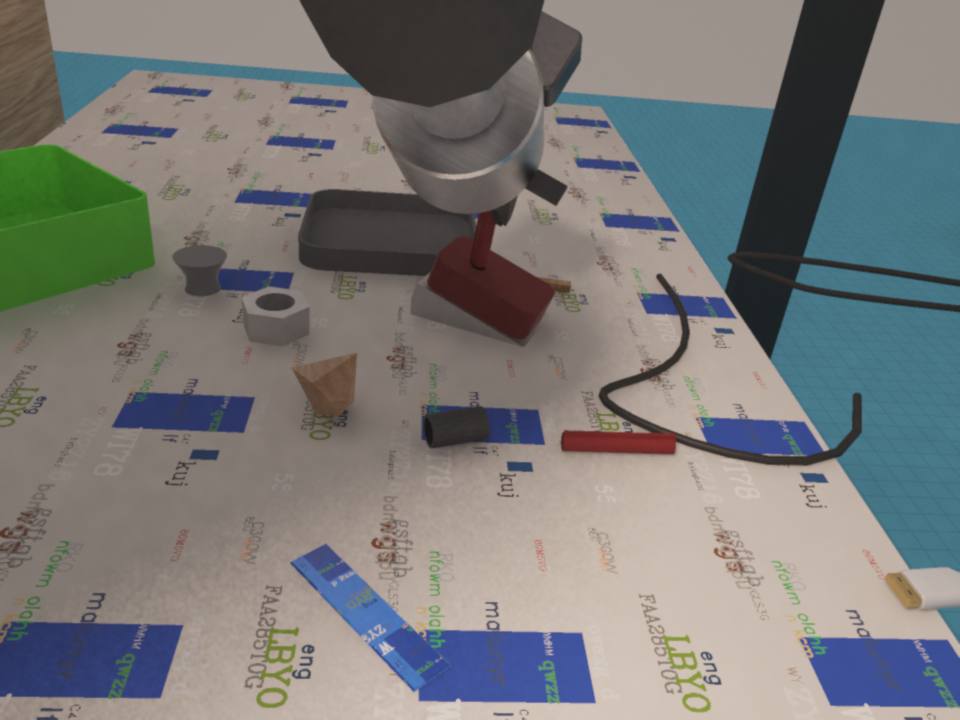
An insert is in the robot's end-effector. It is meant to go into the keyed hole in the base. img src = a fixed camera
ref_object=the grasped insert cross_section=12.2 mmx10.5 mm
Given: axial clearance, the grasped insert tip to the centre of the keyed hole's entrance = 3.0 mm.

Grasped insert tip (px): (479, 262)
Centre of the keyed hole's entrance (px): (478, 265)
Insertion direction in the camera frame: [-0.36, 0.73, 0.58]
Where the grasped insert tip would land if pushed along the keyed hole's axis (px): (478, 265)
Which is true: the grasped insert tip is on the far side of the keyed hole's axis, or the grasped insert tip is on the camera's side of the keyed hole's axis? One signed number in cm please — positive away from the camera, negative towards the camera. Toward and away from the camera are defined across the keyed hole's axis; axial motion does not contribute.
0.00
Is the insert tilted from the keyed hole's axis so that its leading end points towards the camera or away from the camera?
Away
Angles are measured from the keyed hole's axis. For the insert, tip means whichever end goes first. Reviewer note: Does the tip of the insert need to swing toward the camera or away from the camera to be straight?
The tip needs to swing 15° toward the camera.
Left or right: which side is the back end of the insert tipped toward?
Left
